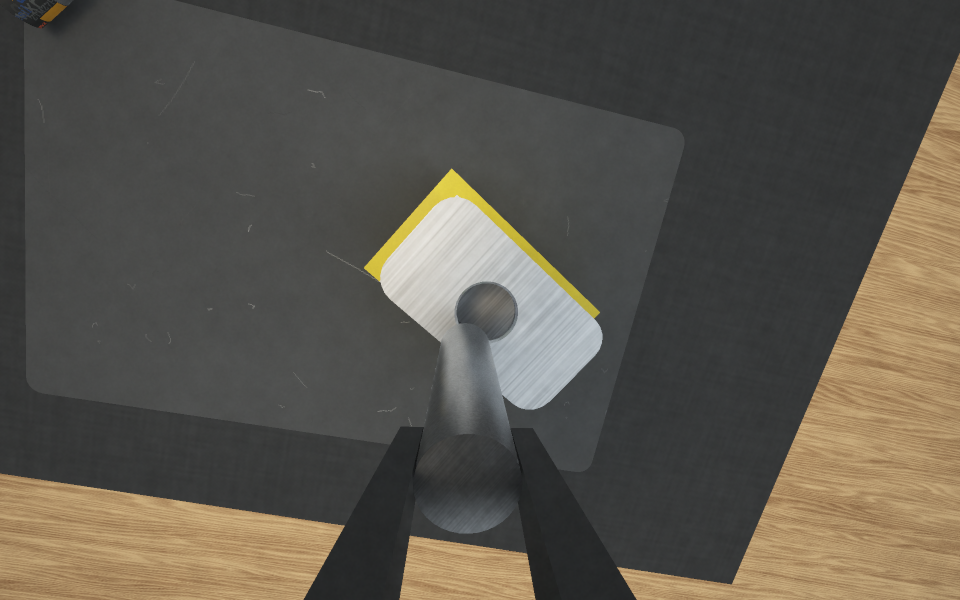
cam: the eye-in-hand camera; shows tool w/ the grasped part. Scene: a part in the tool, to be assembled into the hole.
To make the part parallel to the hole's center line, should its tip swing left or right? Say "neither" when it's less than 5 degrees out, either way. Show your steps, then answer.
Tip at x=465, y=347
50 mm back along its center line: x=466, y=394
If it were straight, that would be at x=472, y=402
The difference has a component of 4.1 px left
At about 3.49 px/mm, that's 4.1 / 3.49 = 1.2 mm
Its tail end leans asin(1.2 / 50) = 1° that way, so its tip points right
Answer: neither
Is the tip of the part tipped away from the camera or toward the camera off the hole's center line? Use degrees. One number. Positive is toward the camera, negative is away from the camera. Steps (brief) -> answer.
If it were straight, the part would be seen about 18° from end-on
It's seen about 16° from end-on
Its tail end leans 18 - 16 = 2° toward the camera, so its tip points away from the camera
Answer: -2
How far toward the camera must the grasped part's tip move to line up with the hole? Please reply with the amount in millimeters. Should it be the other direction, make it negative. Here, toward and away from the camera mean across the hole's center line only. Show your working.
Tip at x=465, y=347, hole at x=486, y=313
Gap along the axis ≈ 11.7 mm
Pushed straight in, it lands at x=464, y=338
Its miss has a component of 19.7 px away from the camera
Scale that way ≈ 2.22 px/mm
Offset = 19.7 / 2.22 = 8.9 mm
Answer: 8.9
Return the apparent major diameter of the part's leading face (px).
49 px
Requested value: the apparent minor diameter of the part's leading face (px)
47 px
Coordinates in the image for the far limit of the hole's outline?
x=492, y=340
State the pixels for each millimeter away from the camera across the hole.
2.2
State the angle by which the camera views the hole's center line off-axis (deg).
15 degrees
